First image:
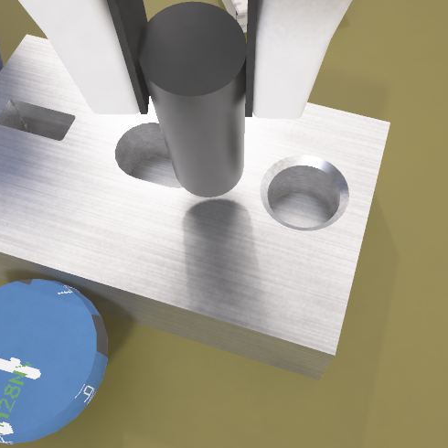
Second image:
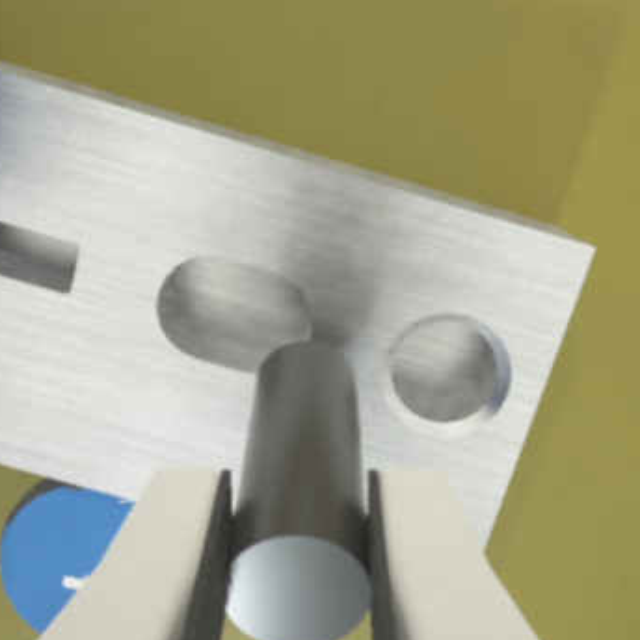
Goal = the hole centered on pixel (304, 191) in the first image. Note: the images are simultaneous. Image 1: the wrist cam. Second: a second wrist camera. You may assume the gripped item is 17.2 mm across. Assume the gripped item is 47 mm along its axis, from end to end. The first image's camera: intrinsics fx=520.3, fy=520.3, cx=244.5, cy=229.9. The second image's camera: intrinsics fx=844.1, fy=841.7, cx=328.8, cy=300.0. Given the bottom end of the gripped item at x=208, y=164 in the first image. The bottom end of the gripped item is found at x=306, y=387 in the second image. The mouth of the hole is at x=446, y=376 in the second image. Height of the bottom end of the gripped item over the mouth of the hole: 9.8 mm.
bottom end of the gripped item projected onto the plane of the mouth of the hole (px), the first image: x=211, y=185
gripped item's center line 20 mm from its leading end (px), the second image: x=303, y=457
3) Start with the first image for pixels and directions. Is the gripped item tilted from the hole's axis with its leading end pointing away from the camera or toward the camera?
away
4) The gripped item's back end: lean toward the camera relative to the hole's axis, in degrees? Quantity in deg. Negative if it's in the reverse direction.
12
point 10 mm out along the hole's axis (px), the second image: x=453, y=395
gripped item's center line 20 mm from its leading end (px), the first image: x=203, y=126
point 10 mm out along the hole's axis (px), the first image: x=308, y=169
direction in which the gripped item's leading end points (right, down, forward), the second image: [0.00, -0.42, 0.91]
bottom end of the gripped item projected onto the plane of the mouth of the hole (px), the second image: x=308, y=369
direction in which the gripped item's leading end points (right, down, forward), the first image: [-0.01, 0.27, 0.96]
